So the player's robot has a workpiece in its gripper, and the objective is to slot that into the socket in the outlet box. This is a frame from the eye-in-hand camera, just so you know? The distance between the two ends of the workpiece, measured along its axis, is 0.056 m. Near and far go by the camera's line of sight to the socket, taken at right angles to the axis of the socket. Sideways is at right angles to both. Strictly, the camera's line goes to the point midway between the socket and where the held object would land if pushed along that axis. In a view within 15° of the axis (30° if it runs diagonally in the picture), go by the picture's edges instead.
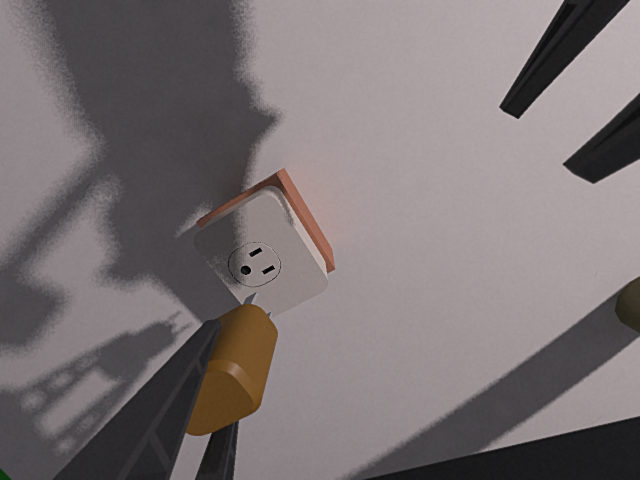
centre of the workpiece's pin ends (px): (251, 309)
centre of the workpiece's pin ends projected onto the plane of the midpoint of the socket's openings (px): (258, 285)
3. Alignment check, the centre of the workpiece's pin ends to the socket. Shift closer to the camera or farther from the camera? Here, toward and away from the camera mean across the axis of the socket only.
closer
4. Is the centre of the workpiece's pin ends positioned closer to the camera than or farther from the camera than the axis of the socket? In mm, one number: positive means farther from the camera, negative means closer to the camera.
11.9
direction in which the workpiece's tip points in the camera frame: [0.01, -0.29, 0.96]
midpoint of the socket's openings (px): (254, 265)
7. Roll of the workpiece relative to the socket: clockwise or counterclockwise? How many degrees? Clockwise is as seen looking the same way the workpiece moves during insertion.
counterclockwise, 1°
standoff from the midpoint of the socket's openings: 23.2 mm
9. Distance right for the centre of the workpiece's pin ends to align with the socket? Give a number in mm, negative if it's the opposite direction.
-5.7
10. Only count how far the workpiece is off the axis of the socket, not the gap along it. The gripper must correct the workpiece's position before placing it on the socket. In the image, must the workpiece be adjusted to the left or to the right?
To the left
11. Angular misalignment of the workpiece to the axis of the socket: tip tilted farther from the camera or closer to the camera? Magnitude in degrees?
farther, 4°
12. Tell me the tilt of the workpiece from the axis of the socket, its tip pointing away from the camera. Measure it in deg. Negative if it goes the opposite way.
4
